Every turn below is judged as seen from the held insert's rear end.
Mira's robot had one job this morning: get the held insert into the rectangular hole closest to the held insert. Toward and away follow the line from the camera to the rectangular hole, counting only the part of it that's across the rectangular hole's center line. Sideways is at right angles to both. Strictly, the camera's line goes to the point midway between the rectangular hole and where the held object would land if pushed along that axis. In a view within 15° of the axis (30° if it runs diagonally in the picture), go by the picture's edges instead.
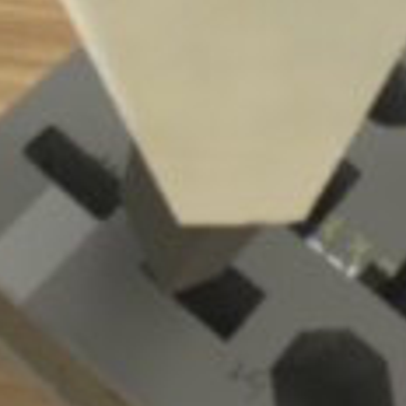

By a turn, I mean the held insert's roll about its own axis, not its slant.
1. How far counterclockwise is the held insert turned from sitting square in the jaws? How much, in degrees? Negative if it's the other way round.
+24.2

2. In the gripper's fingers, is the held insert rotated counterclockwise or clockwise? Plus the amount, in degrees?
Counterclockwise, 24.2°
